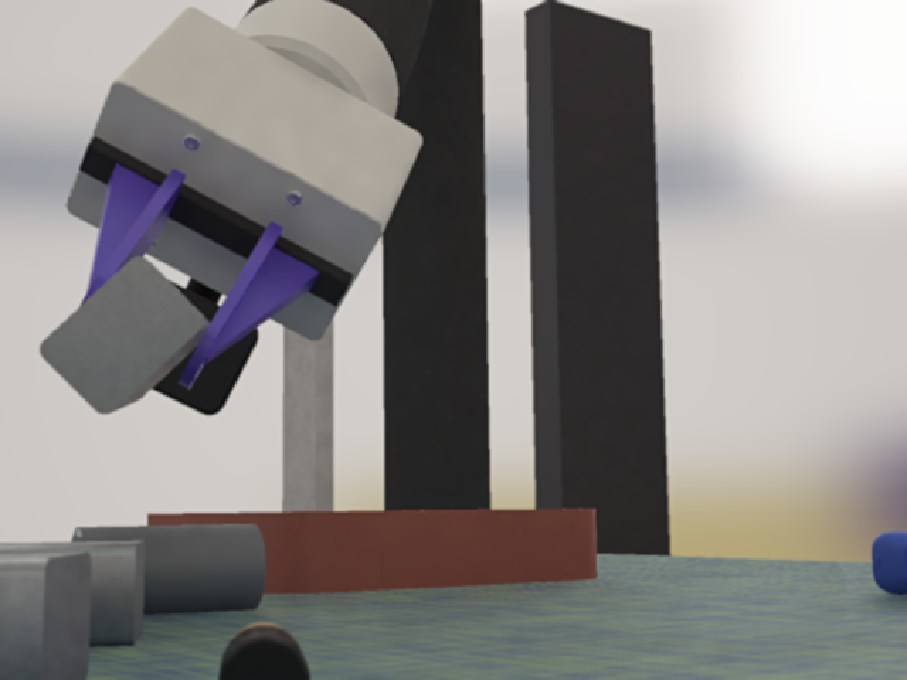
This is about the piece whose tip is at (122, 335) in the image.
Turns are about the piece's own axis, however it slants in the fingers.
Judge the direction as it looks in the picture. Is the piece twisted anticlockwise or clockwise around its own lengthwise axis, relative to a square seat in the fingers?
clockwise
